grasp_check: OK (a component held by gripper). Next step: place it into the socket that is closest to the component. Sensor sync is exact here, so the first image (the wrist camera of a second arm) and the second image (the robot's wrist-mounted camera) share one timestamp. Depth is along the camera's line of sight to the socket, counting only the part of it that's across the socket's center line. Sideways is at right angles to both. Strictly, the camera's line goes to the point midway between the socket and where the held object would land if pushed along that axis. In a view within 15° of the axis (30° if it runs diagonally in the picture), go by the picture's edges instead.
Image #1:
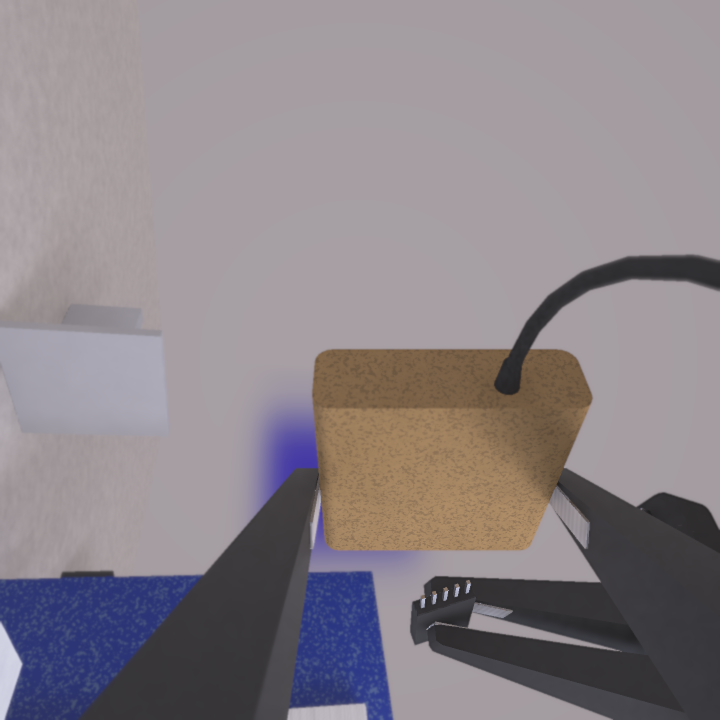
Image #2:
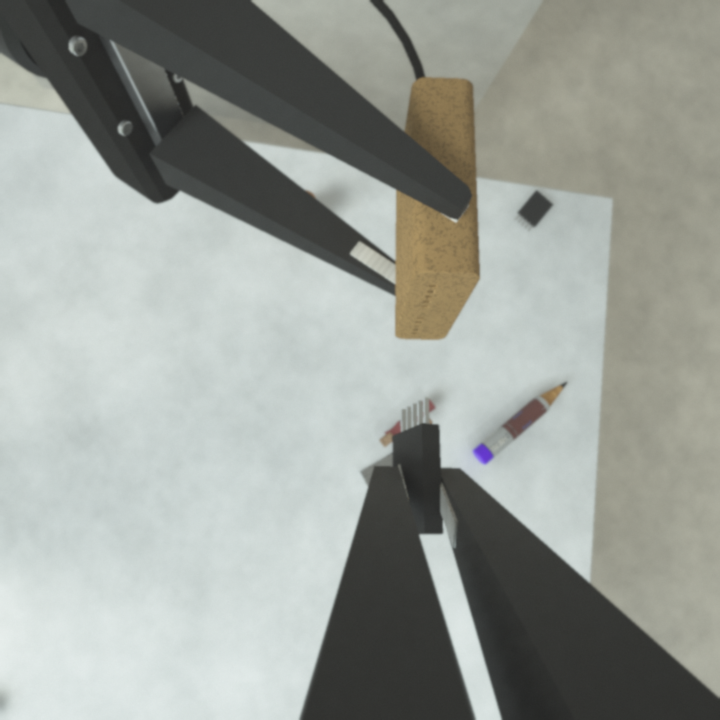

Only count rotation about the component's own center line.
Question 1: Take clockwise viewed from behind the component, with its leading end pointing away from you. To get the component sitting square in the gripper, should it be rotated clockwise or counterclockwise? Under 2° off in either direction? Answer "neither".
counterclockwise

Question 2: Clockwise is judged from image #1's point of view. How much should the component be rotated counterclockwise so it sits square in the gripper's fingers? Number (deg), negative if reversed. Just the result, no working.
-16.8

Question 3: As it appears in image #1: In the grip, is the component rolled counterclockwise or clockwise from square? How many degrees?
counterclockwise, 16.8°

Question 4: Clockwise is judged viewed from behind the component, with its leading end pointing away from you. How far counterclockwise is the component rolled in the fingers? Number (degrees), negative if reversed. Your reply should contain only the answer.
-16.8
